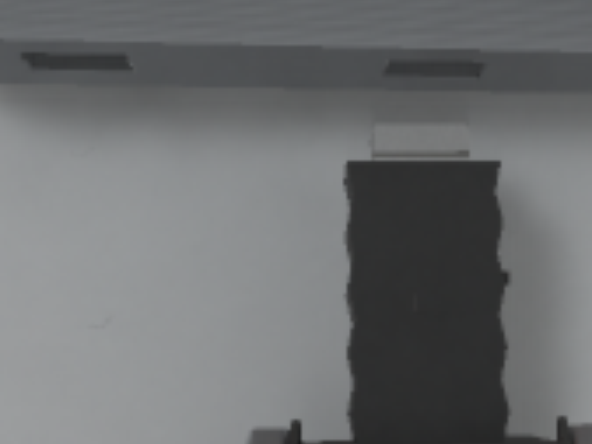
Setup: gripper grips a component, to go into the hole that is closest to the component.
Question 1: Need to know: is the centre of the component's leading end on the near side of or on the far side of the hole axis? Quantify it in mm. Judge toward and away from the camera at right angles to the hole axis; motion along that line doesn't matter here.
1.0 mm to the near side

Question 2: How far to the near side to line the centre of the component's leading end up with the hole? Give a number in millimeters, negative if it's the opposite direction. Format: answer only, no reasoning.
-1.0

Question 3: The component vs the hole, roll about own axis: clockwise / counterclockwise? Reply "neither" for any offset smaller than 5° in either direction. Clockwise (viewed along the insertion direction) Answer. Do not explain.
neither

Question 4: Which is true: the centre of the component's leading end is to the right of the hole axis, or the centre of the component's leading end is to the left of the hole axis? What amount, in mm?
2.3 mm left

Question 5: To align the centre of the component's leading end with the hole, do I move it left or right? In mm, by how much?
2.3 mm right
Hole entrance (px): (434, 70)
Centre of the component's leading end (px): (418, 130)
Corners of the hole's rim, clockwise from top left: (389, 60), (486, 62), (476, 79), (384, 77)
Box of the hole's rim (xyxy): [384, 60, 486, 79]
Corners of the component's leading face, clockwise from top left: (375, 124), (465, 124), (458, 136), (372, 137)
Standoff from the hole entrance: 8.6 mm
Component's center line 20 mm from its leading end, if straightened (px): (420, 280)
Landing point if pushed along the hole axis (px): (417, 68)
